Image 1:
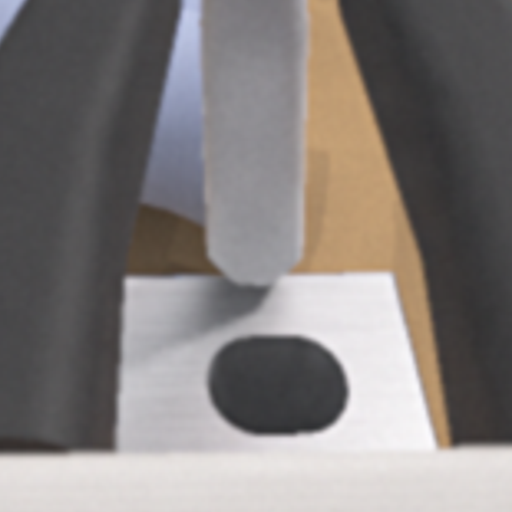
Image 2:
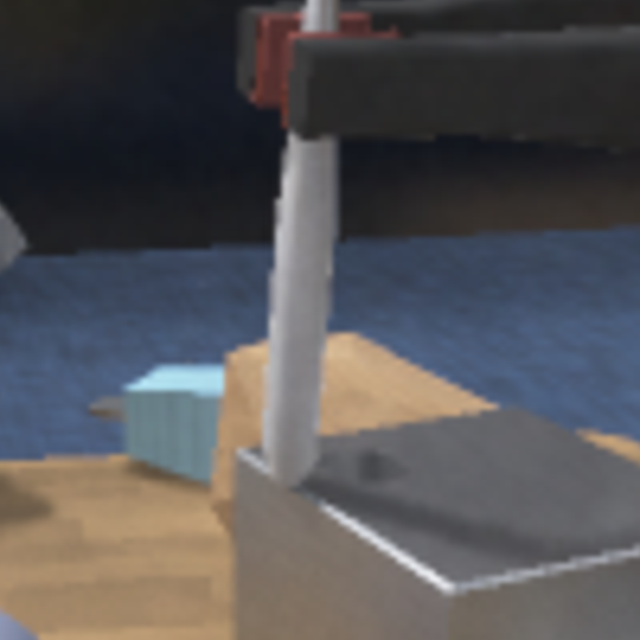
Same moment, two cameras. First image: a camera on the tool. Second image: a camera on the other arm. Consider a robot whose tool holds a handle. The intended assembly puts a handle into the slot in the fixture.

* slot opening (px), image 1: (278, 383)
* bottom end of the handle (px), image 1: (255, 269)
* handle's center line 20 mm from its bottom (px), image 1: (254, 151)
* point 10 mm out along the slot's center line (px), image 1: (292, 326)
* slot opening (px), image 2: (362, 465)
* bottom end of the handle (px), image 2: (286, 476)
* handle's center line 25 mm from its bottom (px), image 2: (298, 318)
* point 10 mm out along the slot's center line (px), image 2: (364, 402)
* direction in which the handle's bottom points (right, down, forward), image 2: [-0.06, 0.91, 0.40]
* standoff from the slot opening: 1 mm
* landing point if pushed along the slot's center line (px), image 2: (286, 480)
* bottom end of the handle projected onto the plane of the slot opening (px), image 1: (254, 272)

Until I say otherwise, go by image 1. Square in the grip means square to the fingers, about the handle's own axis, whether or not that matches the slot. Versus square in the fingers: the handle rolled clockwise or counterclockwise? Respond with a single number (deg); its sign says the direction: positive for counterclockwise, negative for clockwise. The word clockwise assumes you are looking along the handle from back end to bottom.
-3.4

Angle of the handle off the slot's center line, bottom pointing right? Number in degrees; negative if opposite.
7.7

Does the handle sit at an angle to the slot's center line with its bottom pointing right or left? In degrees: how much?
7.7° right

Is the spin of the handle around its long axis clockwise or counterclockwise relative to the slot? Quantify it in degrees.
9.2° clockwise

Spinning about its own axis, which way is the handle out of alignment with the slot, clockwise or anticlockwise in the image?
It's out clockwise.

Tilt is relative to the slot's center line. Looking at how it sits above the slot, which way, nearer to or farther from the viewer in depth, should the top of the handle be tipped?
Away from the viewer

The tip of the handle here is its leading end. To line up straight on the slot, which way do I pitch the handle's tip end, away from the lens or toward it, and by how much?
Toward the lens, 2.3°

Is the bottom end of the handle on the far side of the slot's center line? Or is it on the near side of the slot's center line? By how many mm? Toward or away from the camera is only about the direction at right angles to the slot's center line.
12 mm to the far side

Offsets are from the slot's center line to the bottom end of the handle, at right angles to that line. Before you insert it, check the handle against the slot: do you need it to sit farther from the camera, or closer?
Closer

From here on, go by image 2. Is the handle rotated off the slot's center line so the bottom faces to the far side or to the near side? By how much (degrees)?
7.3° to the far side

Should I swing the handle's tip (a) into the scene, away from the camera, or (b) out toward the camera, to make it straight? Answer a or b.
b
